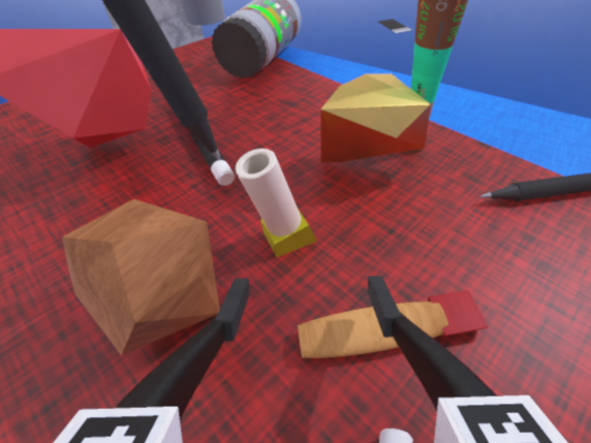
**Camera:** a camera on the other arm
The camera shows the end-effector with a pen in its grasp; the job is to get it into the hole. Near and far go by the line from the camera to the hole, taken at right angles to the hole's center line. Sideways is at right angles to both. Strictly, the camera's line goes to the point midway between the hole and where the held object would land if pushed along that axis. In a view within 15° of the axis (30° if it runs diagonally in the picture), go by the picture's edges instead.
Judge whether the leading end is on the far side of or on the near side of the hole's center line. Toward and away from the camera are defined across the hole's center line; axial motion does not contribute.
far side
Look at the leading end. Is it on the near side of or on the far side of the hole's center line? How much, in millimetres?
far side, 9 mm
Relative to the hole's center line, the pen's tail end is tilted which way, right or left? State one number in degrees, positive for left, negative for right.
0.5
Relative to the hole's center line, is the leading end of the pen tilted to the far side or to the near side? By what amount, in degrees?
near side, 3.6 deg
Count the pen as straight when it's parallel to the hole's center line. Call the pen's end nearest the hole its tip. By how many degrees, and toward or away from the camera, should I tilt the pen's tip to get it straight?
3.6 degrees, away from the camera.
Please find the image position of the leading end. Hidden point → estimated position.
(219, 159)
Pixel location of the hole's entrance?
(255, 162)
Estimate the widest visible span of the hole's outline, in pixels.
29 px
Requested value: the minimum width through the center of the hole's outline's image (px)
18 px
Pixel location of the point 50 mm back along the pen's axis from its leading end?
(144, 34)
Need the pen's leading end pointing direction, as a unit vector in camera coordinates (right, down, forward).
[0.24, 0.64, 0.73]
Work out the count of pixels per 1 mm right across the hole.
2.5
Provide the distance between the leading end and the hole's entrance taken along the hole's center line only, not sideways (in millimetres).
3 mm
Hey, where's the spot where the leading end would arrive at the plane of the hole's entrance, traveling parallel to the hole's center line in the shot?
(222, 164)
